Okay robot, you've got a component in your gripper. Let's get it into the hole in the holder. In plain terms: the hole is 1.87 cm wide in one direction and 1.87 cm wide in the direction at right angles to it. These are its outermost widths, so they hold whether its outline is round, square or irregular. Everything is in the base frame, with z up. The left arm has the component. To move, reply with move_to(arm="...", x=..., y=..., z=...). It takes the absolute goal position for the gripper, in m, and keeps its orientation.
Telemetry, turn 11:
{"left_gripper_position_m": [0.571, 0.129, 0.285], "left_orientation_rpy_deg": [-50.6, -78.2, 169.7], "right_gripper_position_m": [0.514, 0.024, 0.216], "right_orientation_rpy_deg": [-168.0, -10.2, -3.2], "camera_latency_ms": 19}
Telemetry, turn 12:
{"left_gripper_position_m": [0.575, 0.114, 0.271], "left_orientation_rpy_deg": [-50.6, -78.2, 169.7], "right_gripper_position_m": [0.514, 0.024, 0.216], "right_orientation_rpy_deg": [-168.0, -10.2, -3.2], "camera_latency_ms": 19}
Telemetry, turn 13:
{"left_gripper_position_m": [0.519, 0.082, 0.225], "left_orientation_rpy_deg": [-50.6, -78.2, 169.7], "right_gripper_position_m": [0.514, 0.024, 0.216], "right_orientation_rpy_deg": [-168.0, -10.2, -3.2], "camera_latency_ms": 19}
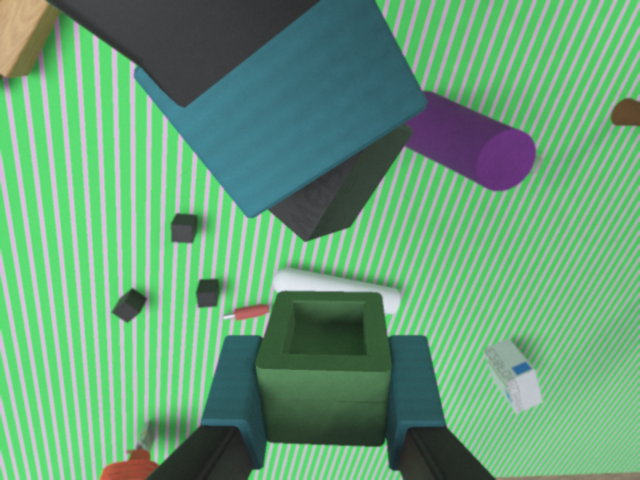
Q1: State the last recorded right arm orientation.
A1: [-168.0, -10.2, -3.2]
